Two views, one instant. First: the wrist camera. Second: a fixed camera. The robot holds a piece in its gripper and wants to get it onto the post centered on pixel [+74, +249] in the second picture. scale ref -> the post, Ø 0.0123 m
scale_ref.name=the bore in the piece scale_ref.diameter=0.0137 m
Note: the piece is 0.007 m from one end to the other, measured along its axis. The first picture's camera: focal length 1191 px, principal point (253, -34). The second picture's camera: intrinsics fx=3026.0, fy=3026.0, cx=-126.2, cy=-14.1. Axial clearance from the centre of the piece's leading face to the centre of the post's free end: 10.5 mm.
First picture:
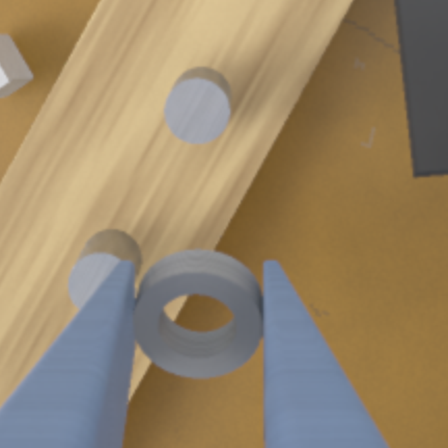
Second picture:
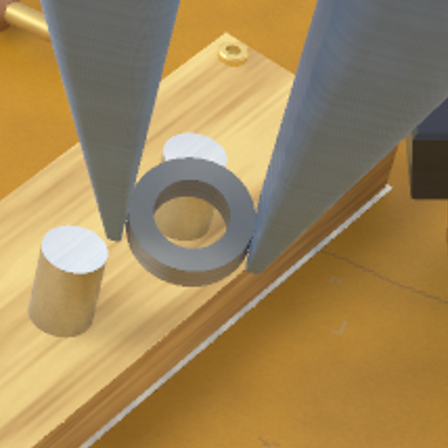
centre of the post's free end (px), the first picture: (100, 285)
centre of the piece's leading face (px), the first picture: (200, 301)
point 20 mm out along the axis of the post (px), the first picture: (85, 321)
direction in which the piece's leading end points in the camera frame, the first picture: [0.03, -0.39, 0.92]
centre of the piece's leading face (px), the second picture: (188, 230)
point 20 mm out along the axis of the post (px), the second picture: (91, 170)
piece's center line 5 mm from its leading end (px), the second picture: (191, 218)
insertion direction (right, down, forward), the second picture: [-0.11, 0.76, 0.64]
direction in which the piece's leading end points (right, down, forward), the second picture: [0.00, 0.51, 0.86]
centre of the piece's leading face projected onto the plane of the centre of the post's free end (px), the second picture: (178, 271)
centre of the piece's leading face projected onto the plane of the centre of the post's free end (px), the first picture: (203, 283)
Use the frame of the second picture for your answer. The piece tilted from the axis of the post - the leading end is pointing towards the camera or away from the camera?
away
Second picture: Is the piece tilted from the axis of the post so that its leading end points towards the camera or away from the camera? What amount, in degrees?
away, 20 degrees
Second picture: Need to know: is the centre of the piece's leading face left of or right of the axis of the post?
right
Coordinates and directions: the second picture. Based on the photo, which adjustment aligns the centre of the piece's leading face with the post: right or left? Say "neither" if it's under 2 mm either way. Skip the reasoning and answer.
left
